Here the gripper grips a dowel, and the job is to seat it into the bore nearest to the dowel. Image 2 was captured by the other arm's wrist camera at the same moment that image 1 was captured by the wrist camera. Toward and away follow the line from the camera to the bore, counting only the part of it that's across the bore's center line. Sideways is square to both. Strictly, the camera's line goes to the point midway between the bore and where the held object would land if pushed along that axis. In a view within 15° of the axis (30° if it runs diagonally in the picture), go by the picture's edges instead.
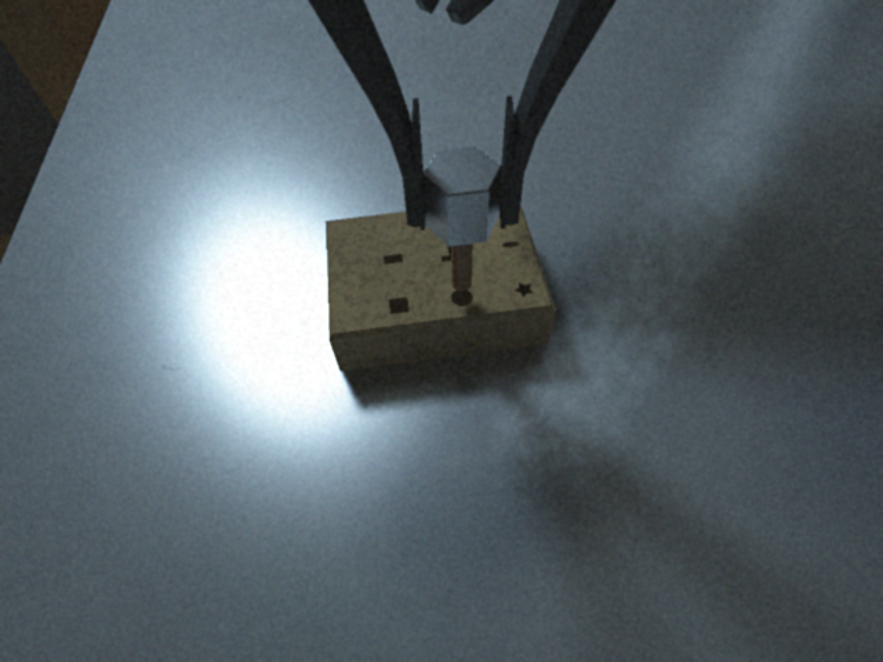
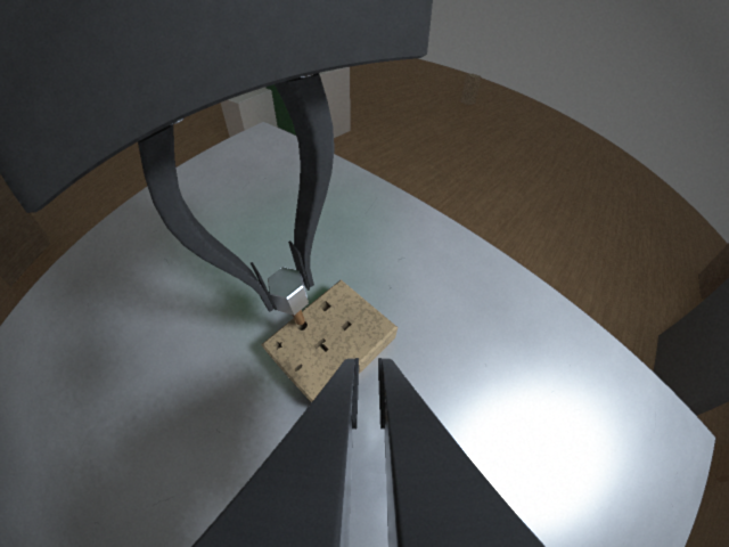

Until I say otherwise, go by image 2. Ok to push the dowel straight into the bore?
Yes. It's lined up and straight, so guide it straight in.
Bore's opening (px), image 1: x=461, y=297
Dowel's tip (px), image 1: x=461, y=283
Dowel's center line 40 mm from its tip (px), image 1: x=462, y=185
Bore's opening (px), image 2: x=302, y=325
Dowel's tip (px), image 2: x=300, y=320
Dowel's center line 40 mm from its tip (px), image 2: x=286, y=287
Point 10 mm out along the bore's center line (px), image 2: x=299, y=318
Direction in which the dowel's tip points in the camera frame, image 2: [-0.02, 0.58, 0.81]
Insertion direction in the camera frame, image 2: [-0.02, 0.58, 0.81]
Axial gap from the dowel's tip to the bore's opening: 7.2 mm
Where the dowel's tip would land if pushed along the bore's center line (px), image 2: x=302, y=325
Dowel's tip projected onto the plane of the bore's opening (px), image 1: x=461, y=297
